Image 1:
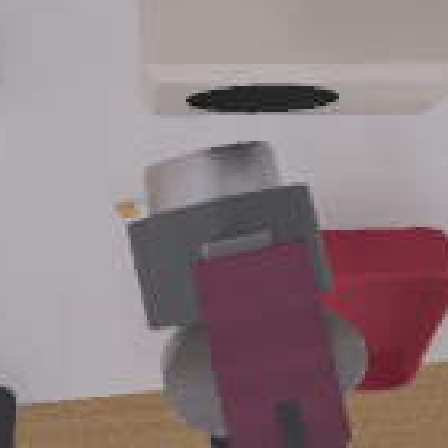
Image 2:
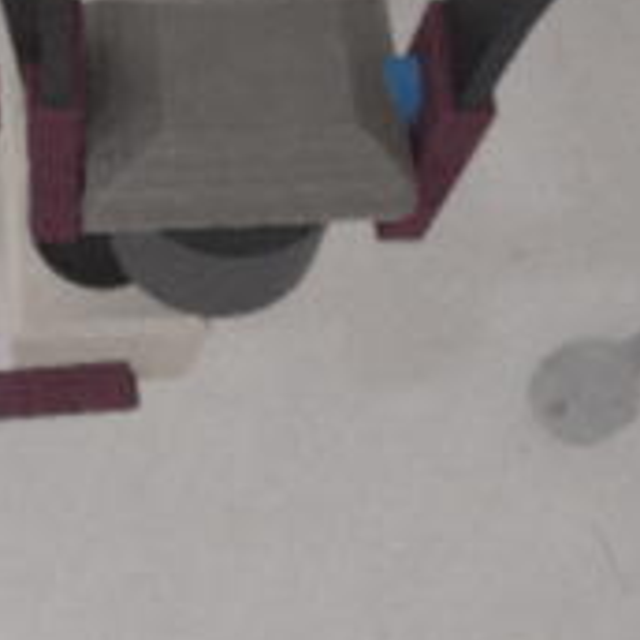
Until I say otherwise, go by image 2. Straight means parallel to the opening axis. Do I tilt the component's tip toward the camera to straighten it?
No.
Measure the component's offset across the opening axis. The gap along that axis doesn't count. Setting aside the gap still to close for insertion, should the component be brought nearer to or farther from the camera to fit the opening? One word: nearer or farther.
farther
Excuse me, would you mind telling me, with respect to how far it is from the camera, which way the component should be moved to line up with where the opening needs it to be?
Farther from the camera
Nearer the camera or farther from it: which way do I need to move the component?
Farther from it.
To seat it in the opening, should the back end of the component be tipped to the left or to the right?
right
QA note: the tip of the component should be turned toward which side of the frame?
Left
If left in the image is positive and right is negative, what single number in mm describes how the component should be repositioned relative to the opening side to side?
+17.4 mm
